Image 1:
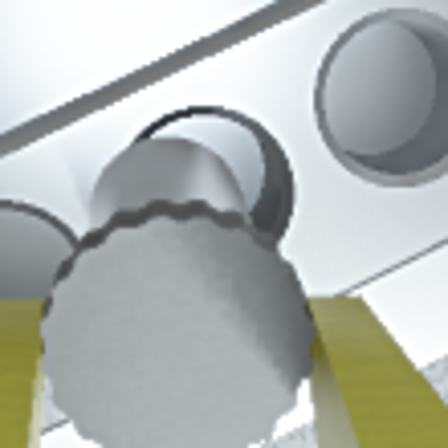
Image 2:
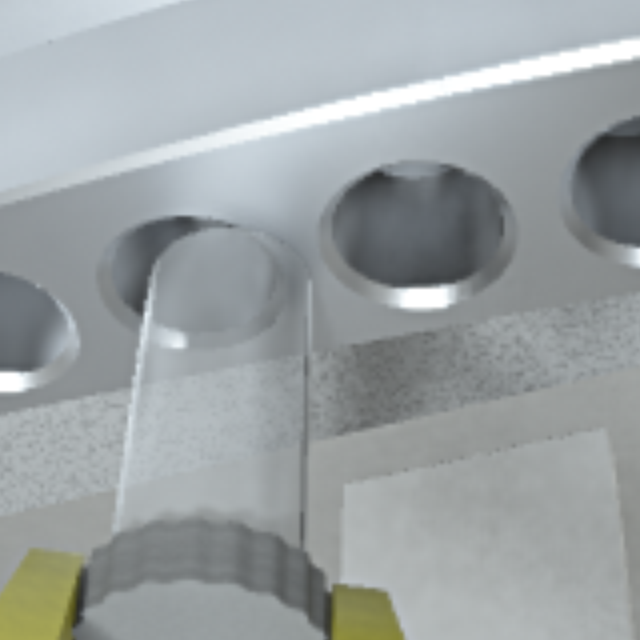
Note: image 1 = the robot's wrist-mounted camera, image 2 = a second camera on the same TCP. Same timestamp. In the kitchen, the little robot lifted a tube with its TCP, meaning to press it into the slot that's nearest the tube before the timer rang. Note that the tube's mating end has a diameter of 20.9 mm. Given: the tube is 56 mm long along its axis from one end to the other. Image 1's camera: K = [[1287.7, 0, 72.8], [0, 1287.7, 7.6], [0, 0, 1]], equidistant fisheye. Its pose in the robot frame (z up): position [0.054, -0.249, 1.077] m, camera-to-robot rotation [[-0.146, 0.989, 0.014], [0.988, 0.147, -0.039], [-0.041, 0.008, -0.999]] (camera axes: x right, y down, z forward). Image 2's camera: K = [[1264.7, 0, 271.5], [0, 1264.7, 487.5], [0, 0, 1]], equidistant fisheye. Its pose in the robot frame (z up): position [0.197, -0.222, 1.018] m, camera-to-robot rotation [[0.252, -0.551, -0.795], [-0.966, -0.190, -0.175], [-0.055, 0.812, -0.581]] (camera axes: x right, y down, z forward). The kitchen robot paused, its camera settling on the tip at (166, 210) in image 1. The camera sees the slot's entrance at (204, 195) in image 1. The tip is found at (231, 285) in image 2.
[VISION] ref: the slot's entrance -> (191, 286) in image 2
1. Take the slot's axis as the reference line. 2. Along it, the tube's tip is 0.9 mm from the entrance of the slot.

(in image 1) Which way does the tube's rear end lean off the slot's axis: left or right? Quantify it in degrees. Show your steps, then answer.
Tip at (166, 210)
50 mm back along its center line: (176, 330)
If it were straight, that would be at (182, 293)
The difference has a component of 5.8 px left
At about 10.22 px/mm, that's 5.8 / 10.22 = 0.6 mm
Its rear end leans asin(0.6 / 50) = 1° that way, so its tip points right
Answer: 1° left
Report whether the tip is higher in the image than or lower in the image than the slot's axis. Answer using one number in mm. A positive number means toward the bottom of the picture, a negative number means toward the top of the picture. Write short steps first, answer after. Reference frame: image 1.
Tip at (166, 210), slot at (204, 195)
Gap along the axis ≈ 0.9 mm
Pushed straight in, it lands at (166, 209)
Its miss has a component of 13.3 px toward the bottom of the picture
Scale that way ≈ 7.22 px/mm
Offset = 13.3 / 7.22 = 1.8 mm
Answer: 1.8
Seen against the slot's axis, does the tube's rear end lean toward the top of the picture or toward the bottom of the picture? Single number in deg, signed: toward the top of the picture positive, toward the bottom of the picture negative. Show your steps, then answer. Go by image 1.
Tip at (166, 210)
50 mm back along its center line: (176, 330)
If it were straight, that would be at (182, 293)
The difference has a component of 36.6 px toward the bottom of the picture
At about 9.85 px/mm, that's 36.6 / 9.85 = 3.7 mm
Its rear end leans asin(3.7 / 50) = 4° that way, so its tip points toward the top of the picture
Answer: -4
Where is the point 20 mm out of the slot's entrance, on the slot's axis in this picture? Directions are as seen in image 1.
(214, 220)
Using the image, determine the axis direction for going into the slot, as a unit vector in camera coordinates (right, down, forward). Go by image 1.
[0.04, -0.01, 1.00]
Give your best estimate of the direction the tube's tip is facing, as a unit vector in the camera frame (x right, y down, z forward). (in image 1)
[0.05, -0.08, 1.00]
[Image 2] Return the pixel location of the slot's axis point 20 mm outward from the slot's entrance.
(175, 405)
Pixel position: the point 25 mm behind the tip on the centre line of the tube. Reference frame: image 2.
(219, 428)
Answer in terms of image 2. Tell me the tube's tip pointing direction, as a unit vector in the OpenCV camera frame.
[0.04, -0.77, 0.64]
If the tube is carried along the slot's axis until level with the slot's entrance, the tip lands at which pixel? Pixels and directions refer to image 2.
(232, 280)
